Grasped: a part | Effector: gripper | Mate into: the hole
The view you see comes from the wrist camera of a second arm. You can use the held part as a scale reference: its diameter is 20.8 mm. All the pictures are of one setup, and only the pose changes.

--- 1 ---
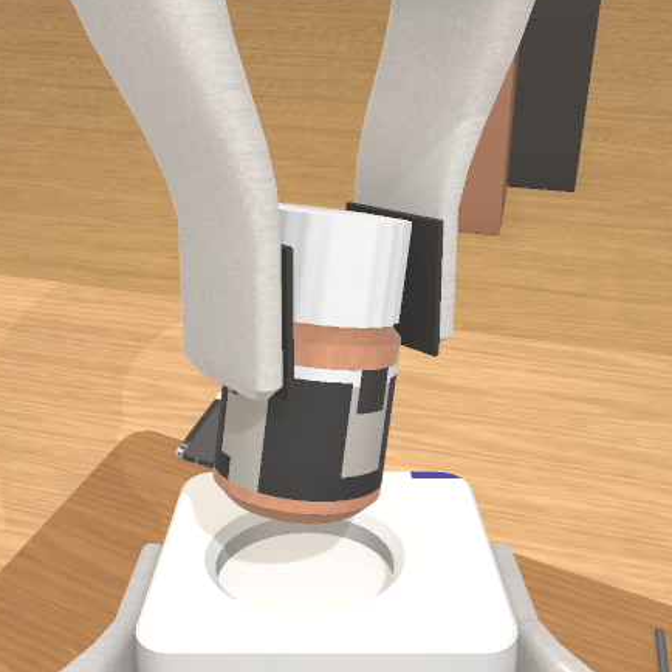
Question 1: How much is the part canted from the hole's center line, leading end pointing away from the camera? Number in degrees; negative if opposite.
-7

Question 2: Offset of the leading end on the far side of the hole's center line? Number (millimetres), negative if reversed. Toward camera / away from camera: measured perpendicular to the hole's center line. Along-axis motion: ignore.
1.8
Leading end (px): [294, 495]
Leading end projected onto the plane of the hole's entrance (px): [295, 544]

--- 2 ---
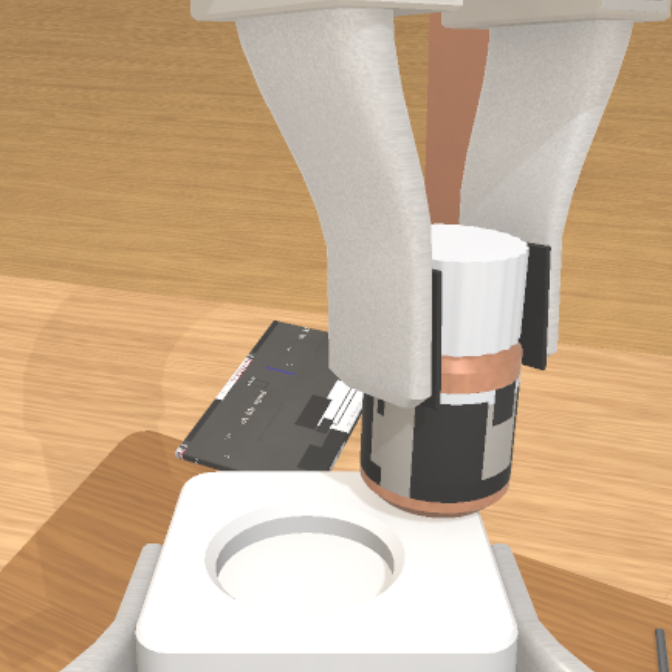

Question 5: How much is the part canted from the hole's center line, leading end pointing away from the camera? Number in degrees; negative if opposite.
2

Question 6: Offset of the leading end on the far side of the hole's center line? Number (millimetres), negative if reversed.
16.2
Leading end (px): [433, 485]
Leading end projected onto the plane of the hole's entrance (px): [432, 492]

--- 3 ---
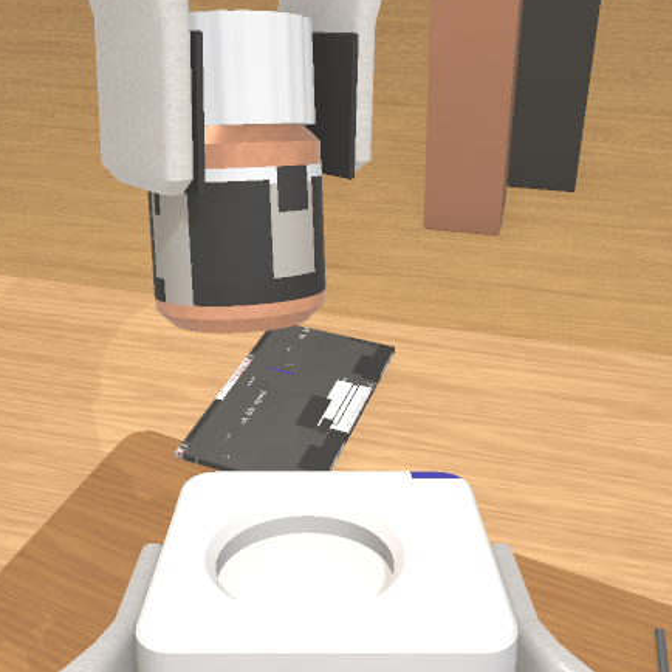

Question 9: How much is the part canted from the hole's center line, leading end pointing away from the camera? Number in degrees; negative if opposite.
-6

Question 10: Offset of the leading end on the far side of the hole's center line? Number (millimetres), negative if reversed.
7.3
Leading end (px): [242, 318]
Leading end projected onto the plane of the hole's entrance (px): [247, 523]

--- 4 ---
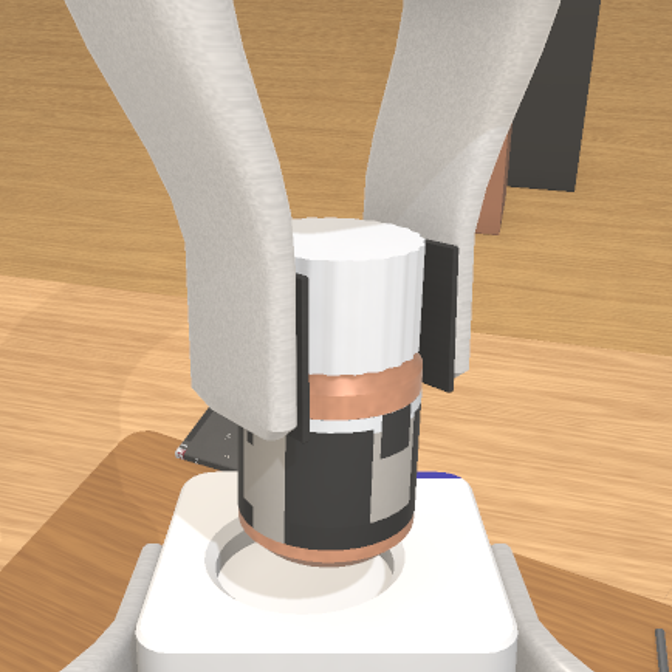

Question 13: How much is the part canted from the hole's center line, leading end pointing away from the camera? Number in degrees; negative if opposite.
2

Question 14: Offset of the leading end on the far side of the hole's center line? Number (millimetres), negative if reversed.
-2.8
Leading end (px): [325, 525]
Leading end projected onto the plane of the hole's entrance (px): [325, 564]

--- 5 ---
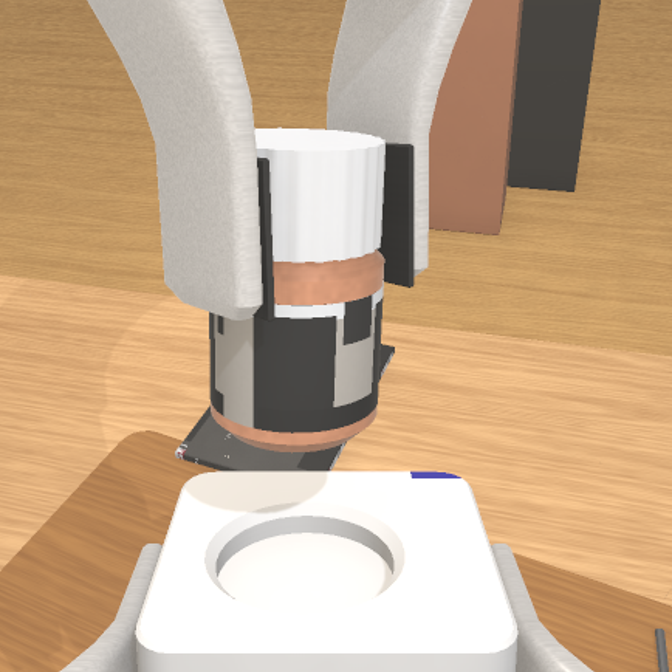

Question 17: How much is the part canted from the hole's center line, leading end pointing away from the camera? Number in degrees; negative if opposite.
2

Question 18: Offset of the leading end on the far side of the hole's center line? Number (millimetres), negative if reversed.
5.6
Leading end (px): [293, 420]
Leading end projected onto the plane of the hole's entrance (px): [295, 528]

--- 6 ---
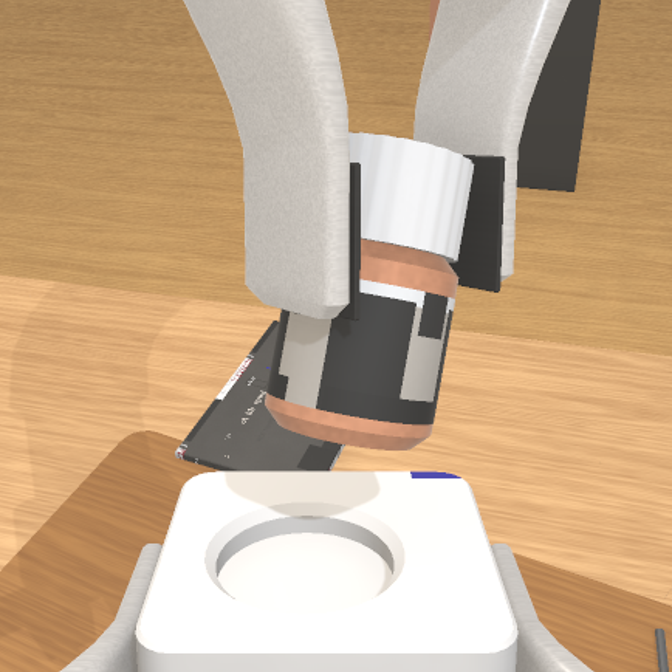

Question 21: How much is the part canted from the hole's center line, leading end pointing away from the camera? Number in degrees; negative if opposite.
-17

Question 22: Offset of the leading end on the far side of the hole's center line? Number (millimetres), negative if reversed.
2.9
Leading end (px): [344, 434]
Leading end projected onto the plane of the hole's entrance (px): [344, 539]

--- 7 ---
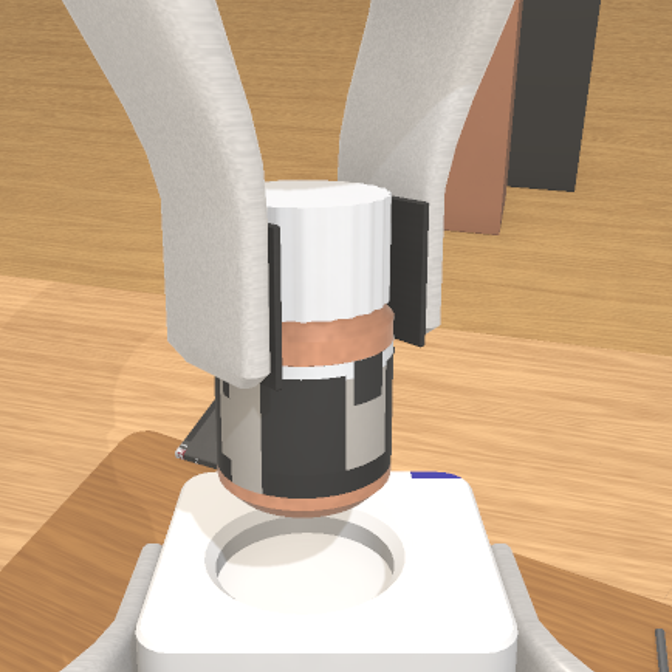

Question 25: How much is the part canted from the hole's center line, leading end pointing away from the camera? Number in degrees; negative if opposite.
0

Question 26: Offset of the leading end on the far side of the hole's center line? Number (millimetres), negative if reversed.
0.0
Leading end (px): [304, 482]
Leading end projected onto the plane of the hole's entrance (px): [305, 552]

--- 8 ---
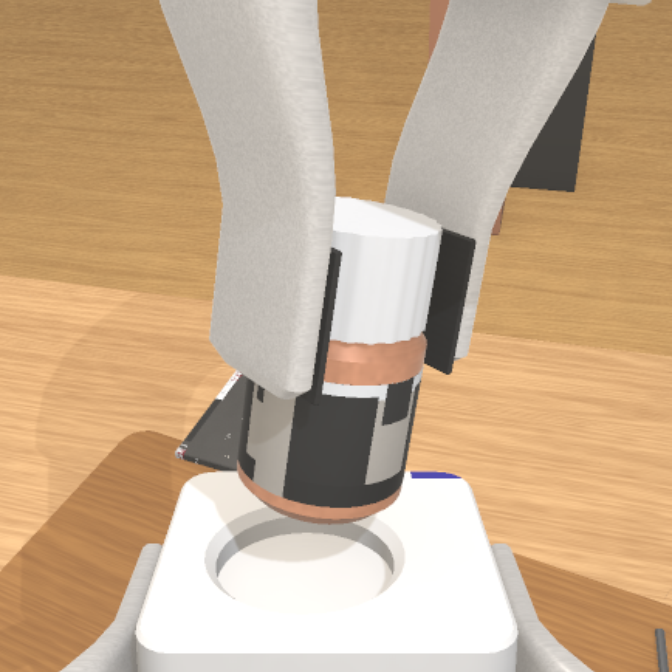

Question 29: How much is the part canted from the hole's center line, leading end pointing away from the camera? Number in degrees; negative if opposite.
2

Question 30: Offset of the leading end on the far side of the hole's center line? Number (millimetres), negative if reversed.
3.8
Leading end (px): [317, 486]
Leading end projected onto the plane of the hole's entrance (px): [317, 535]
